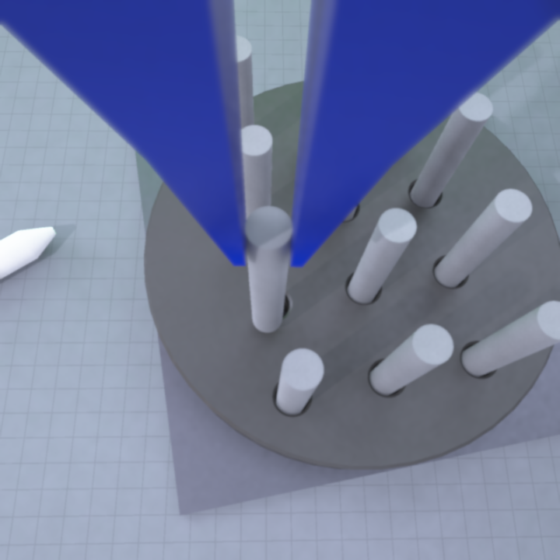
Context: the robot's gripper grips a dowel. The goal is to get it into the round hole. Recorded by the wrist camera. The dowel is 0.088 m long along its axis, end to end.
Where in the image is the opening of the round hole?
[273, 303]
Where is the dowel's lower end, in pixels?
[267, 318]
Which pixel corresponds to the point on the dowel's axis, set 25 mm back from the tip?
[267, 300]
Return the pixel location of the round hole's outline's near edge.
[273, 319]
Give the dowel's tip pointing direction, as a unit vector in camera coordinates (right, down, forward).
[-0.03, 0.34, 0.94]
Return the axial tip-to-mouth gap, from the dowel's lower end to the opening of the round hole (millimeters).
6
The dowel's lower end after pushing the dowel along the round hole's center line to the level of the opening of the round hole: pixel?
[267, 321]
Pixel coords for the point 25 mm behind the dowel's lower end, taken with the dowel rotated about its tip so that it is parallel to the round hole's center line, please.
[267, 300]
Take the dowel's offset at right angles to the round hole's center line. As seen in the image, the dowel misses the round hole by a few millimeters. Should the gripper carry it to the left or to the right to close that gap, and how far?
To the right, 2 mm
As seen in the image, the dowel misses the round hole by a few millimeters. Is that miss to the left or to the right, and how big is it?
To the left, 2 mm
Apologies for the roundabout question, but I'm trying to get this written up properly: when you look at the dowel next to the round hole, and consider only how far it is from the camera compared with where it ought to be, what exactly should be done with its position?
Move it farther from the camera
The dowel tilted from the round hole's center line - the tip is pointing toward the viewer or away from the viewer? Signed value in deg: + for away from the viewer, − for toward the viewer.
0
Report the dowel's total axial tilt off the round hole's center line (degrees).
0
